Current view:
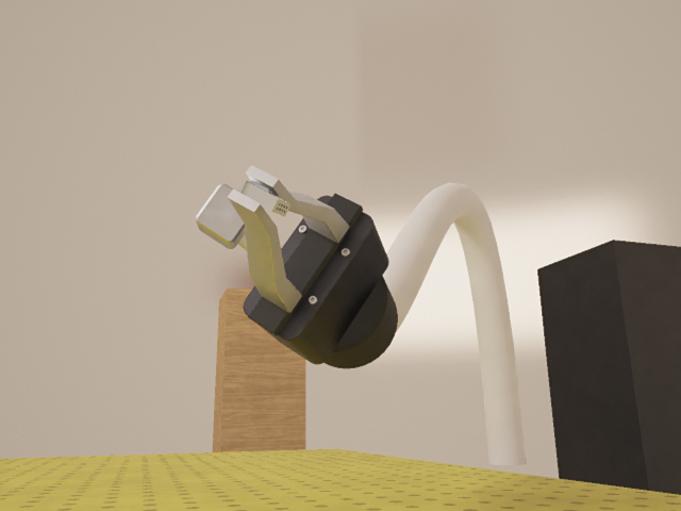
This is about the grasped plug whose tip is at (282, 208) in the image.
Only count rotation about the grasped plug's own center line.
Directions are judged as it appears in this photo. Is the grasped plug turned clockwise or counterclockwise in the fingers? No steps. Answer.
Counterclockwise

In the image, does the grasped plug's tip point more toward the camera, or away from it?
Toward

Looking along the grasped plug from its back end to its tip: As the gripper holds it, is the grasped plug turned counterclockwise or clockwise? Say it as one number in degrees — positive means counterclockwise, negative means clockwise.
-19

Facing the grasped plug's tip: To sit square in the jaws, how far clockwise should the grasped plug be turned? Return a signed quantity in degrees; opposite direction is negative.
19

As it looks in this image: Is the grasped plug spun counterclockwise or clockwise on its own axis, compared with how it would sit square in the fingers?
Counterclockwise
